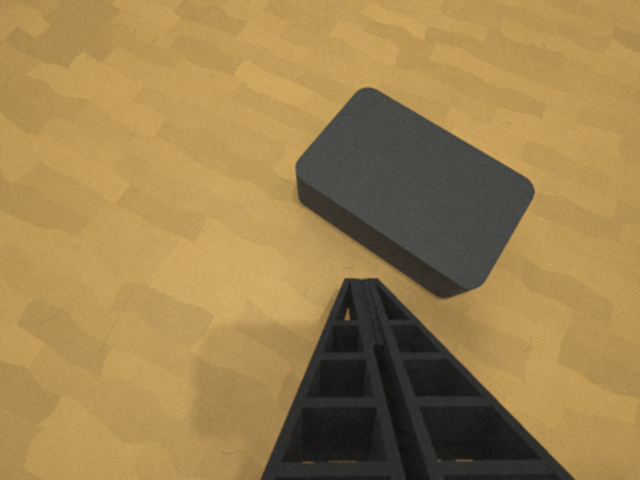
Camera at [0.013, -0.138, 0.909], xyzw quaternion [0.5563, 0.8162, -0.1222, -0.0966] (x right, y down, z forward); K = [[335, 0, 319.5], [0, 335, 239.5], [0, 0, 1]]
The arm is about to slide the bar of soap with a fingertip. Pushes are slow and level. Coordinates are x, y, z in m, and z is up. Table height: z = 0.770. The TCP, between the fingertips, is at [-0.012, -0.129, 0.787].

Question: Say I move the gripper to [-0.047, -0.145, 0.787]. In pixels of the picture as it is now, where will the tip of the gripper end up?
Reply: [352, 193]

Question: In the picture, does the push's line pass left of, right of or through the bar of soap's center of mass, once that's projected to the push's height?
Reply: Left of it

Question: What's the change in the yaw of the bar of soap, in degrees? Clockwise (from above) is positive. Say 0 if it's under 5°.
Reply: 21

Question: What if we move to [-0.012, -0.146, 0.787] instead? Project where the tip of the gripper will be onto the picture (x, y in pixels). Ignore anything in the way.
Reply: [316, 274]

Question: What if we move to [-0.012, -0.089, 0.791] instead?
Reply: [473, 331]
